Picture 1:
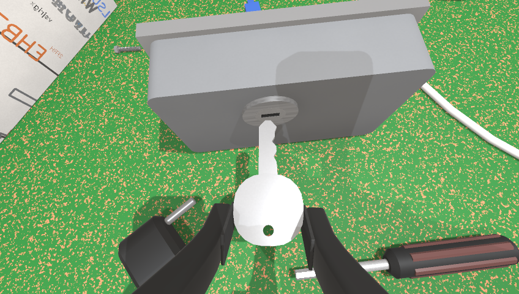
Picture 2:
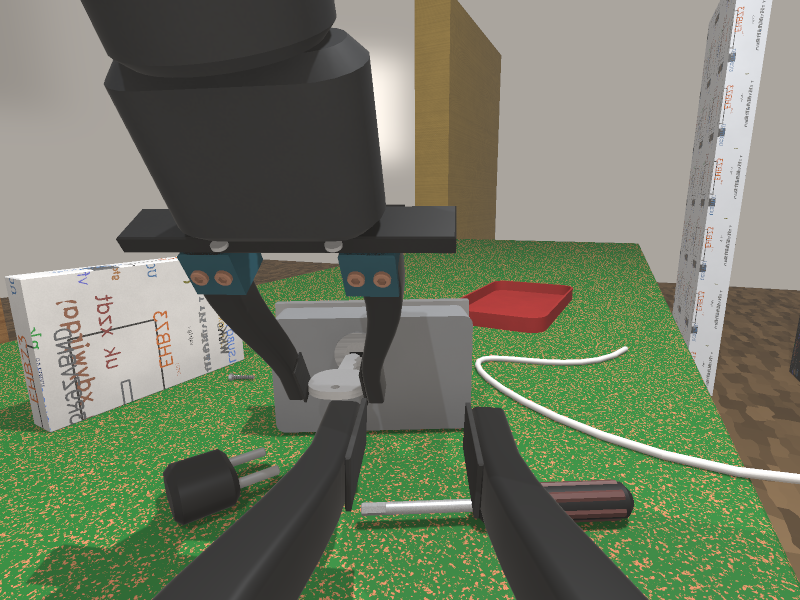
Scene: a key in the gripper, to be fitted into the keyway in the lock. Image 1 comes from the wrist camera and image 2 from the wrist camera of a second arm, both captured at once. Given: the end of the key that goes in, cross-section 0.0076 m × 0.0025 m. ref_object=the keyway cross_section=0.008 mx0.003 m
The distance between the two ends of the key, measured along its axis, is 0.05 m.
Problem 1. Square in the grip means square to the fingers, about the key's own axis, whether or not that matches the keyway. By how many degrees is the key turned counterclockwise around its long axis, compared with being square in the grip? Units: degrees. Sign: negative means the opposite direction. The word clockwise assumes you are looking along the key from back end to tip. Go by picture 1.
0
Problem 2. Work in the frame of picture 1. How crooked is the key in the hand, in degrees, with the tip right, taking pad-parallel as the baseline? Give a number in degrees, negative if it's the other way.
-2
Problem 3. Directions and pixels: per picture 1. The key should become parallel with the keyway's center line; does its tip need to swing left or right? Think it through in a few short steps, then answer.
Tip at [267, 121]
50 mm back along its center line: [268, 245]
If it were straight, that would be at [282, 244]
The difference has a component of 14.5 px left
At about 2.7 px/mm, that's 14.5 / 2.7 = 5.4 mm
Its back end leans asin(5.4 / 50) = 6° that way, so its tip points right
Answer: Left
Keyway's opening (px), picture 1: [270, 115]
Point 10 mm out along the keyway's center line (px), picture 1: [273, 136]
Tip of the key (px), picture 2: [353, 355]
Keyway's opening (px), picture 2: [357, 354]
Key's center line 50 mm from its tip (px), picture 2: [332, 395]
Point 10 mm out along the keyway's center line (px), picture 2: [355, 360]
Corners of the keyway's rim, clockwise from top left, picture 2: [349, 352], [364, 351], [364, 357], [349, 357]
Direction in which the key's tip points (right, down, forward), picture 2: [0.08, -0.22, 0.97]
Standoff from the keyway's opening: 3.0 mm
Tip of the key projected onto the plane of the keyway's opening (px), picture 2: [354, 353]
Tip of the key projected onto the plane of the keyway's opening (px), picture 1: [267, 115]
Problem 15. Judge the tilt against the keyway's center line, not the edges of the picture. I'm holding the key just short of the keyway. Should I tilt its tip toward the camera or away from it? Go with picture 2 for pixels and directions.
Away from the camera.
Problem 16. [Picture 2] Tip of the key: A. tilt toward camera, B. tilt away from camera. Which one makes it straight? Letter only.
B
